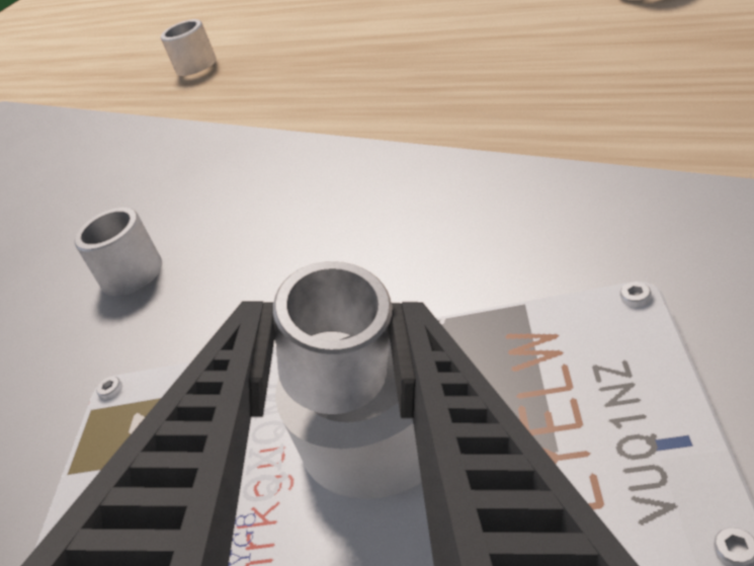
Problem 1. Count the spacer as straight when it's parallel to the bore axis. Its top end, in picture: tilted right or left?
right
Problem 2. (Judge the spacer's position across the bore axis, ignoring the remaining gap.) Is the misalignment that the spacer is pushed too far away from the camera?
No
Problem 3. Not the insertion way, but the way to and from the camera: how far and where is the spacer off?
3.1 mm too close to the camera
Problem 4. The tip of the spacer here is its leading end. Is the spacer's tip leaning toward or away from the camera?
It's leaning away from the camera.
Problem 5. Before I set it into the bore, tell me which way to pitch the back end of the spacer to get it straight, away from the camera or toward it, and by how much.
Away from the camera by 13°
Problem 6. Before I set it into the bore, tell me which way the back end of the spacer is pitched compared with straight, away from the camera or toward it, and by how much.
Toward the camera by 13°
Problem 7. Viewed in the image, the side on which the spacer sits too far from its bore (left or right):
Left
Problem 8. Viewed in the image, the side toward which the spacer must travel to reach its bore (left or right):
Right
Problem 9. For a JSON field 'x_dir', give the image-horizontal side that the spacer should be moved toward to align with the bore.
right
